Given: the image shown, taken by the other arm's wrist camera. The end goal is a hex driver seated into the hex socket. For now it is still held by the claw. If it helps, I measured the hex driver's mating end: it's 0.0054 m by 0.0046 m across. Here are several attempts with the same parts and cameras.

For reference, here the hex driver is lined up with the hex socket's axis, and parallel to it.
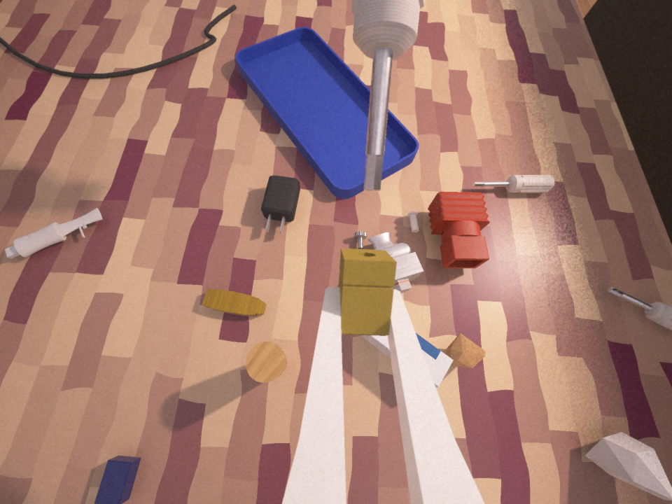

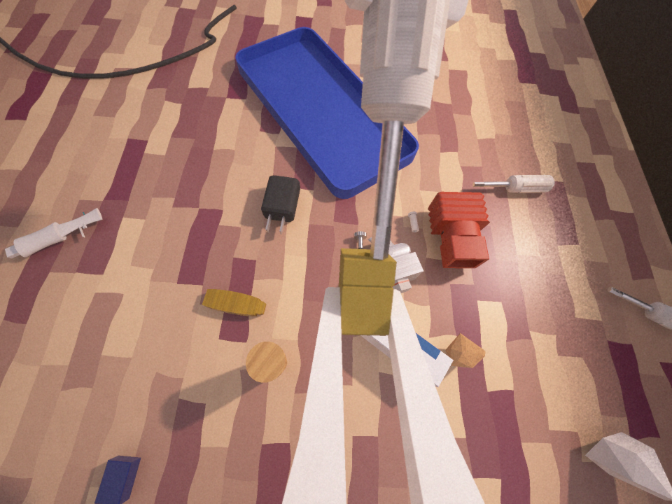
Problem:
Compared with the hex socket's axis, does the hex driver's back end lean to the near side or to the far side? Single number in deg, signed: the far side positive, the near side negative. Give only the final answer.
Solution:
-6

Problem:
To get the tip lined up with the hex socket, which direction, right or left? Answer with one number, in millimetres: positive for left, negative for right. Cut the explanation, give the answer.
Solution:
+3.8
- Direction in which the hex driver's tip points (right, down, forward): [-0.05, 0.94, 0.33]

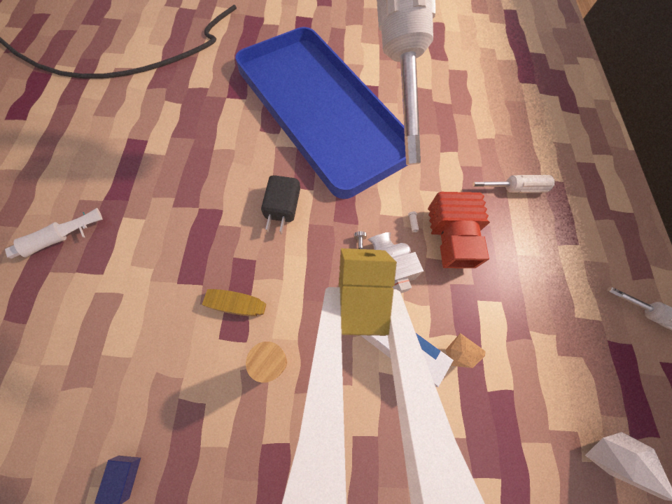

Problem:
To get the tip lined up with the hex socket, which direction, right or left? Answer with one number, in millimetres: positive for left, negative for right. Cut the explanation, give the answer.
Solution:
+12.7
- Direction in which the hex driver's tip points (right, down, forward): [0.11, 0.97, 0.22]

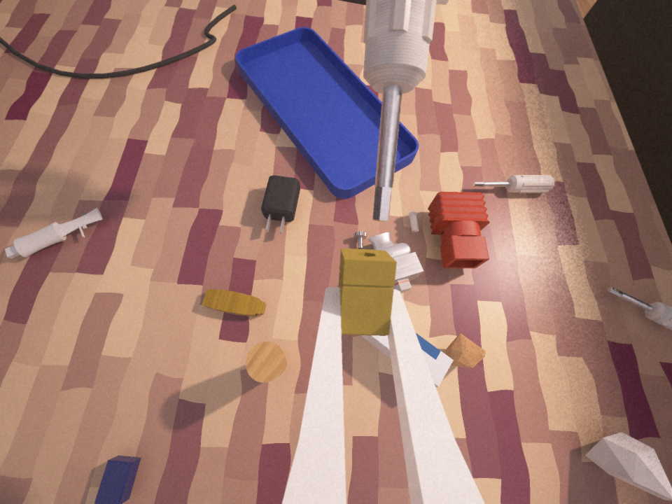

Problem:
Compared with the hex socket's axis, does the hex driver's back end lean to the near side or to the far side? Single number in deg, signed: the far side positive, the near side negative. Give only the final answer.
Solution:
0

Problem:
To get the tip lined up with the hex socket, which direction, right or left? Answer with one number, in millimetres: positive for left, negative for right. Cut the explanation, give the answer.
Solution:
+3.5
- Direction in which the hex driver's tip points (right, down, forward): [-0.06, 0.97, 0.23]

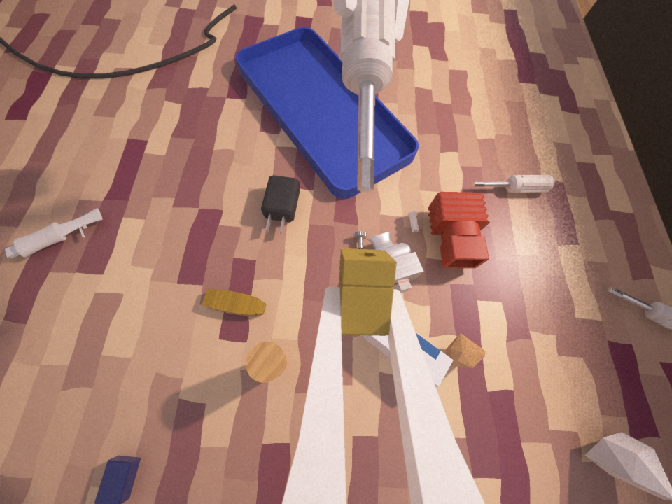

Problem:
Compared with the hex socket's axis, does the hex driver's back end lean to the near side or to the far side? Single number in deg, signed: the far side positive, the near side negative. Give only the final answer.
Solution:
+20

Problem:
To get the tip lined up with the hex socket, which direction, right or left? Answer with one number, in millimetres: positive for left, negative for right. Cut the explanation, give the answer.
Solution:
-2.0
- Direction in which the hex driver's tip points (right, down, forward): [-0.03, 0.99, -0.12]

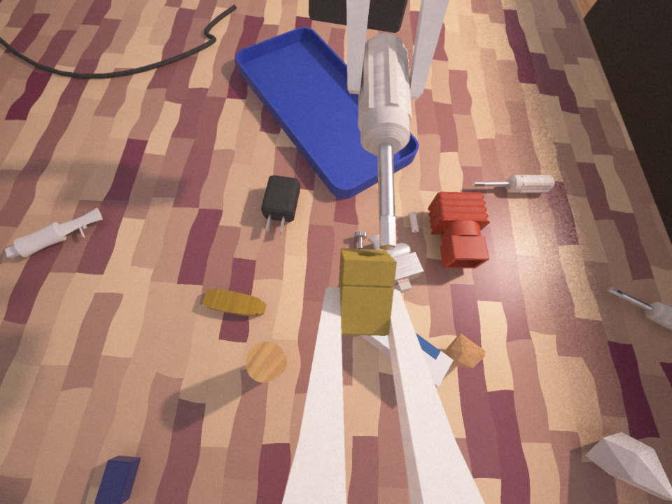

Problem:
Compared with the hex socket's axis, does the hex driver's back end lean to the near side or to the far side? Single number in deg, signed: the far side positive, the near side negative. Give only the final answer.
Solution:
+29

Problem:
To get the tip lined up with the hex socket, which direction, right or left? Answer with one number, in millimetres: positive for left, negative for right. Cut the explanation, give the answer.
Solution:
+6.3
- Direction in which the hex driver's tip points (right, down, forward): [-0.02, 0.96, -0.28]

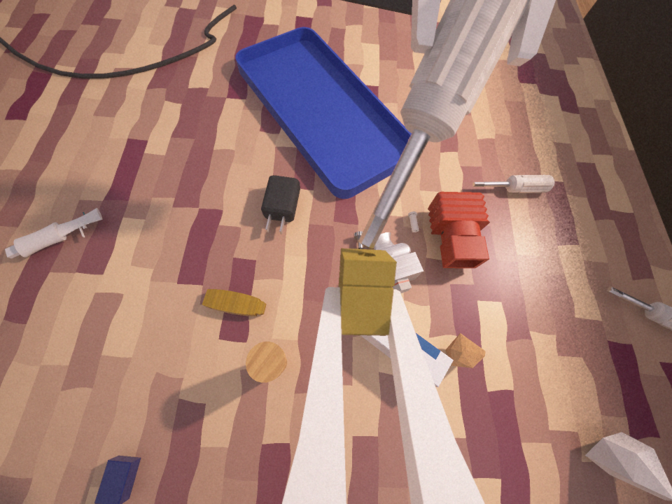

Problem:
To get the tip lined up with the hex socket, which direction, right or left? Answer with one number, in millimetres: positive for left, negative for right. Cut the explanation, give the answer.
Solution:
-0.6
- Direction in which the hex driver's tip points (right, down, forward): [-0.43, 0.88, 0.23]

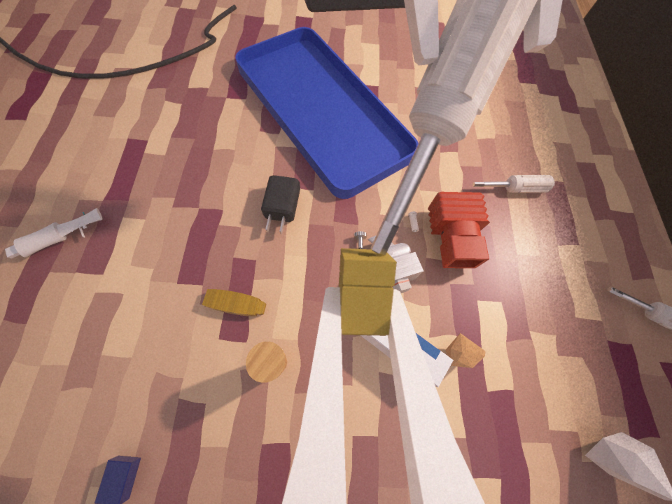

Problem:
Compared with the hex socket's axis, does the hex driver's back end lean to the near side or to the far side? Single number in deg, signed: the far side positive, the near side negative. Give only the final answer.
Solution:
+3

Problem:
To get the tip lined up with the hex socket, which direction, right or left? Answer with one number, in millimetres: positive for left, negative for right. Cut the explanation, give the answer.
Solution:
+3.3
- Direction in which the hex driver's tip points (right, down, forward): [-0.39, 0.90, 0.21]
